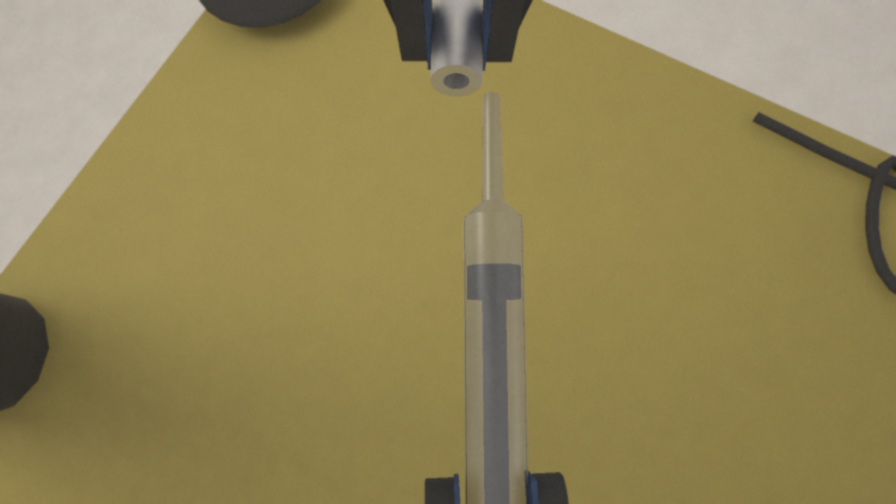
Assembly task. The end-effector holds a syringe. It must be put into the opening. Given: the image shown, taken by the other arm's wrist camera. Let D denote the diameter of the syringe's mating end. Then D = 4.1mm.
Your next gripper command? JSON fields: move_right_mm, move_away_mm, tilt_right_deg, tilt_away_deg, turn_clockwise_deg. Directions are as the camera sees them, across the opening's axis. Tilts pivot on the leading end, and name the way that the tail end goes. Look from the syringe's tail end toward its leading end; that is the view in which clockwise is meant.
{"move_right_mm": -6.6, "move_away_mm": -3.8, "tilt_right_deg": -1, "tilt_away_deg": -12, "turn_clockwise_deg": 0}

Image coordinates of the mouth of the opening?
(456,81)

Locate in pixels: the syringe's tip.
(491,95)

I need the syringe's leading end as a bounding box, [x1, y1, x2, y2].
[482, 91, 499, 98]

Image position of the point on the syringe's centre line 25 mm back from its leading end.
(493,223)

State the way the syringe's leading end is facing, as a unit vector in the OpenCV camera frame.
[0.00, -0.99, 0.13]

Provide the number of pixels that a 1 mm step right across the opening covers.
5.4

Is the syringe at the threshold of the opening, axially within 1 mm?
yes

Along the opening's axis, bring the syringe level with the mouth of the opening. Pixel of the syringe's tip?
(491,93)

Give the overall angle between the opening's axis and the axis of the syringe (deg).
12 degrees
